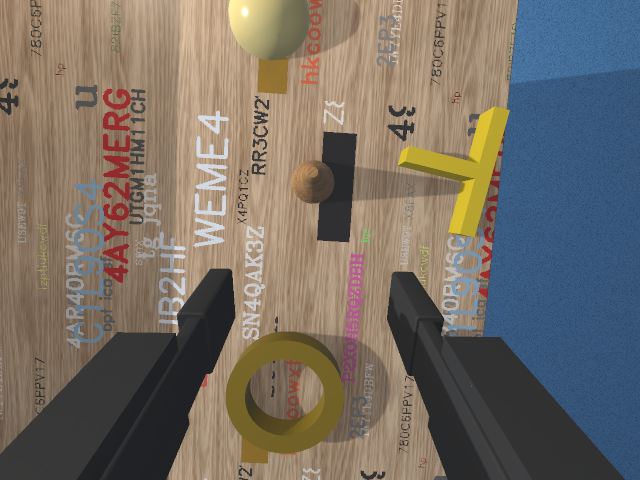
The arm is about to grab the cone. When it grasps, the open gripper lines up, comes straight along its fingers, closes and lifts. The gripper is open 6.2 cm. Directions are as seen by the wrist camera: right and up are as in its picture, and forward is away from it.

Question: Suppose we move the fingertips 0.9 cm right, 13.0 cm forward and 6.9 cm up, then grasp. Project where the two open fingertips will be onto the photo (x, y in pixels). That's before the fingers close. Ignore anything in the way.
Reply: [289, 181] and [365, 183]

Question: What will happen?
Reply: It's held firmly, and lifts cleanly.
